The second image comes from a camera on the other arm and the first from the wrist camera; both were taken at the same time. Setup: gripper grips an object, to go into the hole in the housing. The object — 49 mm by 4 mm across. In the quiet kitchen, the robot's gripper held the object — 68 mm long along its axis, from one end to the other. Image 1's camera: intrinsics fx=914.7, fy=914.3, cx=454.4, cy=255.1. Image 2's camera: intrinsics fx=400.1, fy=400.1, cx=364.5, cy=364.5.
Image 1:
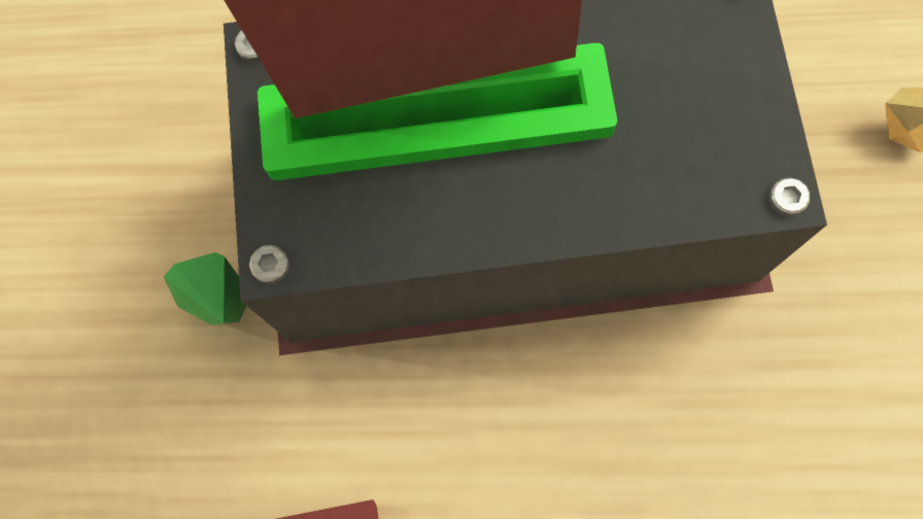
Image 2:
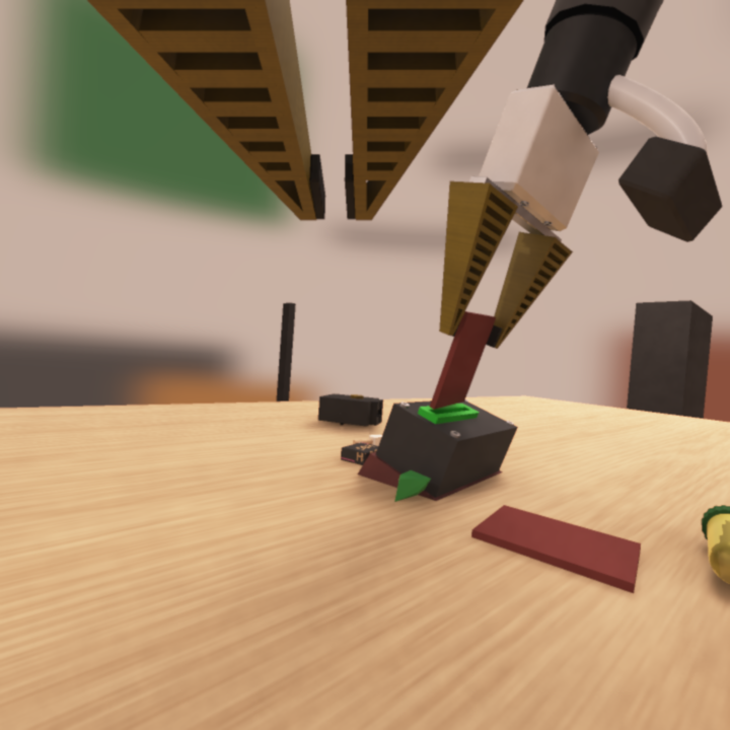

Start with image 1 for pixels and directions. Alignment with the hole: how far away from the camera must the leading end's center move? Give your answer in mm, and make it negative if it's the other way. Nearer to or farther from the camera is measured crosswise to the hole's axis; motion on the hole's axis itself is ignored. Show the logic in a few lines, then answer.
Image 1: leading end at (432, 78), hole at (435, 106)
Image 2: leading end at (447, 404), hole at (451, 409)
Let g be the gap along the axis, d the offset away from image 1's camera, and s the offset to the right in image 1
s ≈ 0.2 mm
In image 1 it looks 4.7 mm out along the axis: 0.42 g + 0.91 d = 4.7
In image 2 it looks 2.8 mm out along the axis: 0.97 g + 0.11 d + 0.23 s = 2.8
Solving: g = 2.4 mm, d = 4.1 mm
Final answer: -4.1

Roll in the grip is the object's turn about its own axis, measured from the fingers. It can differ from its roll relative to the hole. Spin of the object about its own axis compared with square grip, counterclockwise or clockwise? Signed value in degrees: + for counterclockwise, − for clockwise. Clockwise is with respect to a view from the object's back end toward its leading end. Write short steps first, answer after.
Across its leading end, its midline runs from (293, 108) to (572, 47)
Square in the fingers, that would run from (291, 83) to (576, 73)
So it's rolled about 11° counterclockwise
Final answer: 11

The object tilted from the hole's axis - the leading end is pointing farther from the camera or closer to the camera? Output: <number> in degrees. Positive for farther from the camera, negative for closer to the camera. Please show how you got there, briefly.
Leading end at (432, 78)
20 mm back along its center line: (419, 19)
If it were straight, that would be at (424, 18)
The difference has a component of 0.0 px closer to the camera
At about 5.95 px/mm, that's 0.0 / 5.95 = 0.0 mm
Its back end leans asin(0.0 / 20) = 0° that way
Final answer: 0

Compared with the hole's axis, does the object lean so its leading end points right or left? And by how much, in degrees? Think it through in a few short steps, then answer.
Leading end at (432, 78)
20 mm back along its center line: (419, 19)
If it were straight, that would be at (424, 18)
The difference has a component of 5.2 px left
At about 6.66 px/mm, that's 5.2 / 6.66 = 0.8 mm
Its back end leans asin(0.8 / 20) = 2° that way, so its leading end points right
Final answer: right, 2 degrees

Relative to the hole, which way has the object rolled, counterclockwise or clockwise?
counterclockwise

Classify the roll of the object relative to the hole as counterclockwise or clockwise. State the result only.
counterclockwise
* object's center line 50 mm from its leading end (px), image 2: (471, 339)
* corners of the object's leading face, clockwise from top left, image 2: (429, 407), (459, 399), (464, 401), (434, 409)
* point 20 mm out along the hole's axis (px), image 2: (461, 384)
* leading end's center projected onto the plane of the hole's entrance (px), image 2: (446, 407)
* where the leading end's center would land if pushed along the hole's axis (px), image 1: (433, 84)

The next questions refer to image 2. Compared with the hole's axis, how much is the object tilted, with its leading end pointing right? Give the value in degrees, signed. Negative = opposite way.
1

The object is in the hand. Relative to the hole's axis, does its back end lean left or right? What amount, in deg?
left, 1 degree
